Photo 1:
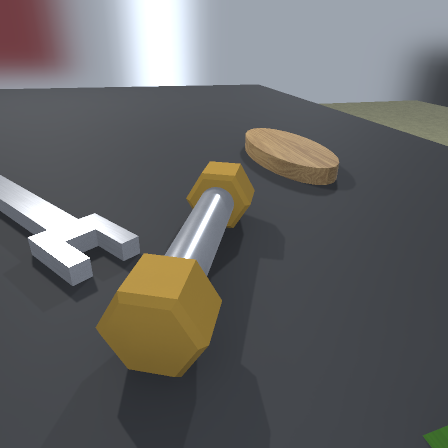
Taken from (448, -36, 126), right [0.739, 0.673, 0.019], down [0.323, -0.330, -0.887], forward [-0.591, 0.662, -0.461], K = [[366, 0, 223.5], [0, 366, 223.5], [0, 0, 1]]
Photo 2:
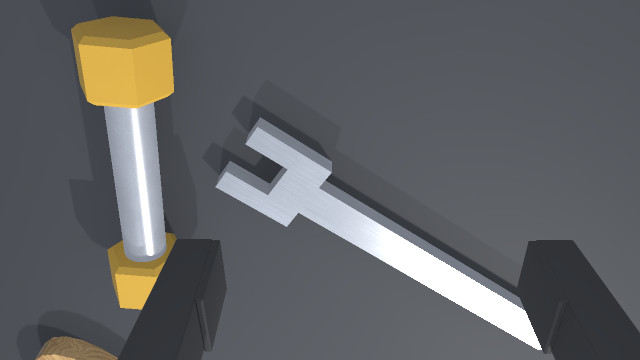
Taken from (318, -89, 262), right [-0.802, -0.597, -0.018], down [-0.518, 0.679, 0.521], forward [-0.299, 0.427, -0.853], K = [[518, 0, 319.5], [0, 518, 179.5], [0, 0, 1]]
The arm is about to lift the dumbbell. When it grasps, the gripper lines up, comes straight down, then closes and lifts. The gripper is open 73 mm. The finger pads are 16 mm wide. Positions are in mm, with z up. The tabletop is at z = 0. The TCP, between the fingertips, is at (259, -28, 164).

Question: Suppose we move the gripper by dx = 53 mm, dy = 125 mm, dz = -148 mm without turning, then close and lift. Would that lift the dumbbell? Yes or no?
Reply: Yes

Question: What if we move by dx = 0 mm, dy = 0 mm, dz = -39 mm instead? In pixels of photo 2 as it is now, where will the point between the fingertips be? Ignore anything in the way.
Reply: (363, 182)

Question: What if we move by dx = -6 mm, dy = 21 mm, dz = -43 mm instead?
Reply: (336, 226)

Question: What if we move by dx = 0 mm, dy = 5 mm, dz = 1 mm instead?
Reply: (358, 281)

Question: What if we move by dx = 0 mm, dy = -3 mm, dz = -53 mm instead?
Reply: (367, 152)

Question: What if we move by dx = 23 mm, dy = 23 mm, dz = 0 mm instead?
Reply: (242, 279)

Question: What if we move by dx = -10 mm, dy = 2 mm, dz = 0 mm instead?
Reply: (397, 289)

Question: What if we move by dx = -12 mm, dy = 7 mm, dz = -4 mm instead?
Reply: (388, 291)
